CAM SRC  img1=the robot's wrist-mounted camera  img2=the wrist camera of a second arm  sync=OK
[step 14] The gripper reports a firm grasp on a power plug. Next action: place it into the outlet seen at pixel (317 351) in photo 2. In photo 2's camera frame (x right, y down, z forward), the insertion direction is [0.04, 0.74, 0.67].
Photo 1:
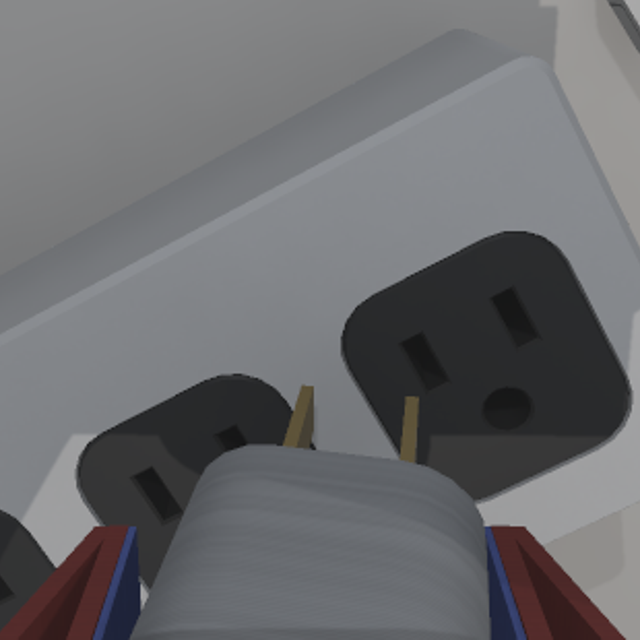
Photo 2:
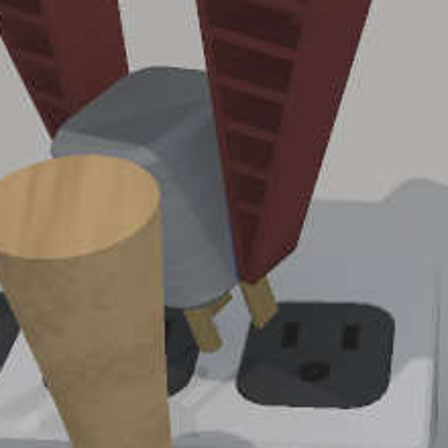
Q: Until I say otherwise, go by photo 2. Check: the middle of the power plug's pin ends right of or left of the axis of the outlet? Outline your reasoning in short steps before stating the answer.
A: Tip at (229, 329), outlet at (317, 351)
Gap along the axis ≈ 4.0 mm
Pushed straight in, it lands at (231, 344)
Its miss has a component of 84.6 px left
Scale that way ≈ 4.86 px/mm
Offset = 84.6 / 4.86 = 17.4 mm
Final answer: left

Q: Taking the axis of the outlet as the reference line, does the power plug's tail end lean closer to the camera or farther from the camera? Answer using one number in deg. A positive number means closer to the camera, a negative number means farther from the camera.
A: -2

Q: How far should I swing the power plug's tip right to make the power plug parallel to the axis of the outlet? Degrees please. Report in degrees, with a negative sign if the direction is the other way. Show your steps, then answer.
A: Tip at (229, 329)
50 mm back along its center line: (143, 115)
If it were straight, that would be at (198, 111)
The difference has a component of 56.2 px left
At about 5.68 px/mm, that's 56.2 / 5.68 = 9.9 mm
Its tail end leans asin(9.9 / 50) = 11° that way, so its tip points right
Final answer: -11

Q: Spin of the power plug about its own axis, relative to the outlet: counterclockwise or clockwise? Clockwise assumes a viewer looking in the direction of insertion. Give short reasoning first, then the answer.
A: Across its tip, its midline runs from (204, 354) to (252, 305)
Matched to the outlet, that would run from (222, 355) to (235, 304)
So it's rolled about 29° clockwise
Final answer: clockwise

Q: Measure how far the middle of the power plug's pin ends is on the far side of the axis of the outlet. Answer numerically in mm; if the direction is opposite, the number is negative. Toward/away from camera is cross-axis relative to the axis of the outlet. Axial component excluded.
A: +5.2
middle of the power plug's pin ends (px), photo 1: (359, 445)
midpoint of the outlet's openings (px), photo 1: (487, 374)
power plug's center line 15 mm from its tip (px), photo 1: (342, 541)
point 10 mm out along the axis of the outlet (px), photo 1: (507, 418)
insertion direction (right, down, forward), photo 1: [0.00, -0.22, 0.98]
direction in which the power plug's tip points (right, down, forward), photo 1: [0.18, -0.31, 0.93]
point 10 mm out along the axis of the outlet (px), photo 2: (314, 313)
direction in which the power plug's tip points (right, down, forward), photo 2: [0.24, 0.73, 0.64]
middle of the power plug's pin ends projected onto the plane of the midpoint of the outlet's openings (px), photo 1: (357, 427)
